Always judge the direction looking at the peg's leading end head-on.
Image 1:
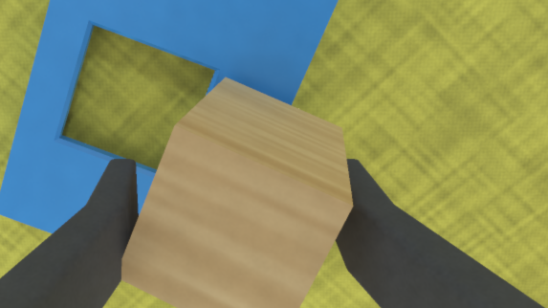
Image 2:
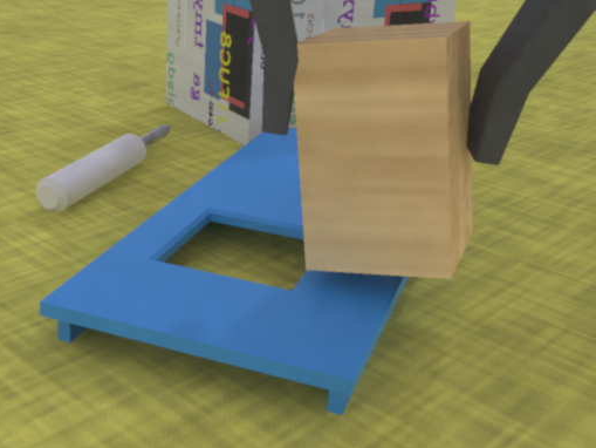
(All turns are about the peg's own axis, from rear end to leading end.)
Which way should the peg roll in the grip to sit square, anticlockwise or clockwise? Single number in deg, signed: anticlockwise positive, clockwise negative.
-22
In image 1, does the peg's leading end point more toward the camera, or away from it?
away
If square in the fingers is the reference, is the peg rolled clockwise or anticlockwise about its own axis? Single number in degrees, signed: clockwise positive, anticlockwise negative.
-22
